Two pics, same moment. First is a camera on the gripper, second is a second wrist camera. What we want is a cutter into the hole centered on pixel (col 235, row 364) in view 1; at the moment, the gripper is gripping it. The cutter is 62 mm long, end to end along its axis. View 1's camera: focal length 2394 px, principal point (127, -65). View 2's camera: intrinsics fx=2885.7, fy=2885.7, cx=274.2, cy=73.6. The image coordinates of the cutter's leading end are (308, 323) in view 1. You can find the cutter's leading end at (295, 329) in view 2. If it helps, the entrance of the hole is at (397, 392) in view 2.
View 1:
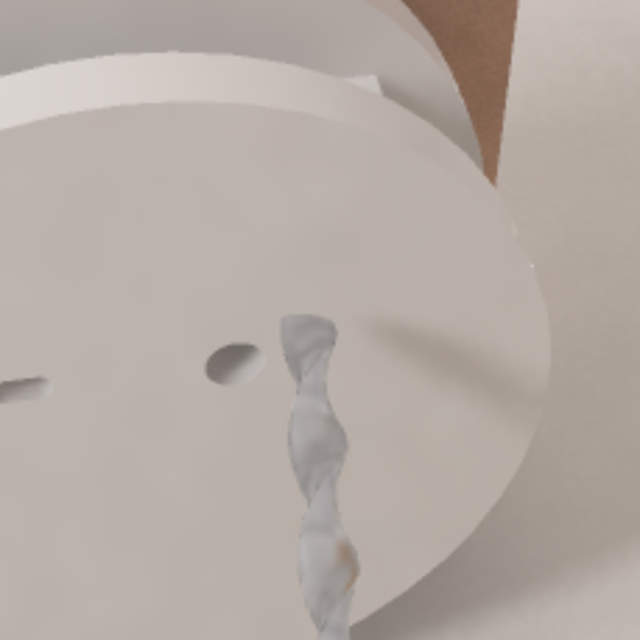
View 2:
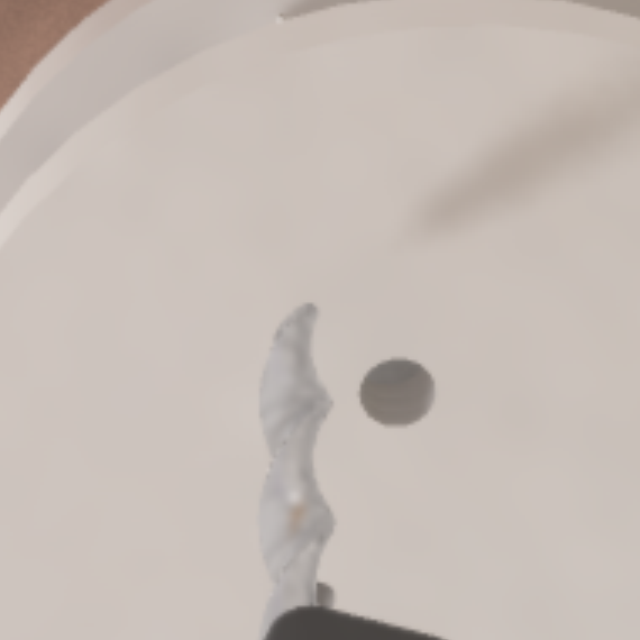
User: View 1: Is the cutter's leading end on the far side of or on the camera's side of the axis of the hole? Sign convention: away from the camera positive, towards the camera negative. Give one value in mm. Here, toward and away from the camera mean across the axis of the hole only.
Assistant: -6.0
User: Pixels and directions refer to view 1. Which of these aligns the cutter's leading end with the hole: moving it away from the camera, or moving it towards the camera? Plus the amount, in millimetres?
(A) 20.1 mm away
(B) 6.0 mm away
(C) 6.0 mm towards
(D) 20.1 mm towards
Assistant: B
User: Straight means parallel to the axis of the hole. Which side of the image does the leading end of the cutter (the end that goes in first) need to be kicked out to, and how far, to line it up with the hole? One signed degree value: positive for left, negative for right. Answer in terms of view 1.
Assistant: 9°
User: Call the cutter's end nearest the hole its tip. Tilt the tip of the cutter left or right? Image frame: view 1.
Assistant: Left
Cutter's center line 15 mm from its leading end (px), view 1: (324, 517)
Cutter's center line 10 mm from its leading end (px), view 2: (296, 456)
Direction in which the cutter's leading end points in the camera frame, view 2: [0.00, -0.51, 0.86]
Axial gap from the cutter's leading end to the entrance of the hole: 3.7 mm
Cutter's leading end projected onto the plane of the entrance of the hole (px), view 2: (291, 295)
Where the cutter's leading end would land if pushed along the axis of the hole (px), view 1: (295, 281)
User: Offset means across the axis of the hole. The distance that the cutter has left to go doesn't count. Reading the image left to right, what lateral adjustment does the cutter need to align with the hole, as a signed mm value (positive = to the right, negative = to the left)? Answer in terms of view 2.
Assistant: +4.6 mm
